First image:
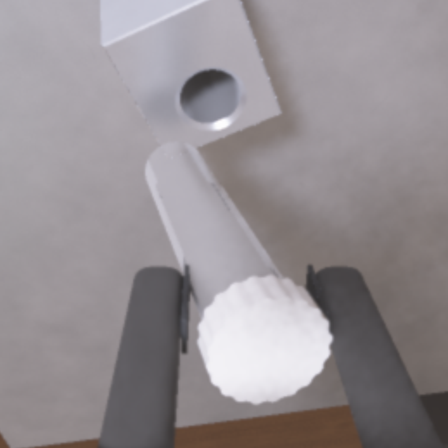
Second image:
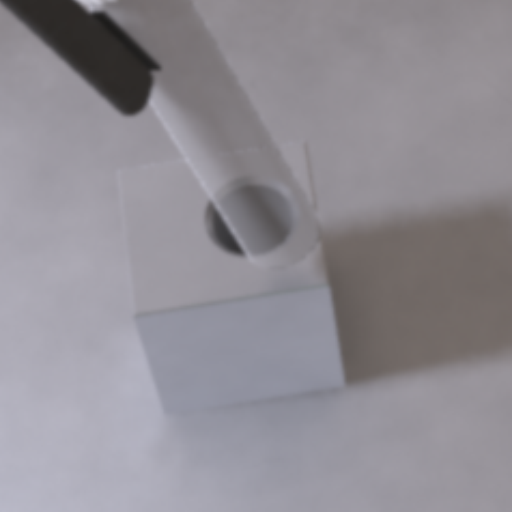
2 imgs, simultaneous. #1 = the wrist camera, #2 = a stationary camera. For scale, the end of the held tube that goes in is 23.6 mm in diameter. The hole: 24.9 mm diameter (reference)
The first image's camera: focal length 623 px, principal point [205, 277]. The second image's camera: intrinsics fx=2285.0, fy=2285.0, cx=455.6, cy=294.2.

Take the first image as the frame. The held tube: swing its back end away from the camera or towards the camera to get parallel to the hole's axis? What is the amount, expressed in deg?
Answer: away, 17.9°
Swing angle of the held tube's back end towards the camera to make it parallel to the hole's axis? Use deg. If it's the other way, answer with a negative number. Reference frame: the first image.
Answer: -17.9
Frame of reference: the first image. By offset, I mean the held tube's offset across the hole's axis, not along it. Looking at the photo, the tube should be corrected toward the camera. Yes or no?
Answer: Yes
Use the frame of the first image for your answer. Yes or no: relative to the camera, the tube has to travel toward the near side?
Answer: Yes
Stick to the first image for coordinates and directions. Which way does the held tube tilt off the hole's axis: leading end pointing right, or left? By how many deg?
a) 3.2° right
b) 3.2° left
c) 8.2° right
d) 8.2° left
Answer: d
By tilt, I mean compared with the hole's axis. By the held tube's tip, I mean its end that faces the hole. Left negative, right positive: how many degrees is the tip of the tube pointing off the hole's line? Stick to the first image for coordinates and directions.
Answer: -8.2°
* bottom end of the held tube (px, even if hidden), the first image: [174, 169]
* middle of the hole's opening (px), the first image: [211, 100]
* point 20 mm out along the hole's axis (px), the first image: [217, 129]
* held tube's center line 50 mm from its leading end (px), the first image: [201, 220]
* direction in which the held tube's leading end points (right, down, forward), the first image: [-0.22, -0.48, 0.85]
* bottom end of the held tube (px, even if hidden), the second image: [285, 238]
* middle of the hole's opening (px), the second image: [252, 216]
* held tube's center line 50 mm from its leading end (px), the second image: [216, 127]
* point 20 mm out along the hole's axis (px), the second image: [244, 181]
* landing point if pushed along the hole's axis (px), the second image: [291, 274]
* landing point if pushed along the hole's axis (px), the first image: [170, 138]
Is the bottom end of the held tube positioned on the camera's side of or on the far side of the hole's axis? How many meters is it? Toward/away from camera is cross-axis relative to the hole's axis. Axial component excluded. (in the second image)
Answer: camera's side, 0.023 m
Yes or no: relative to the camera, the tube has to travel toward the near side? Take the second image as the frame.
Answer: No
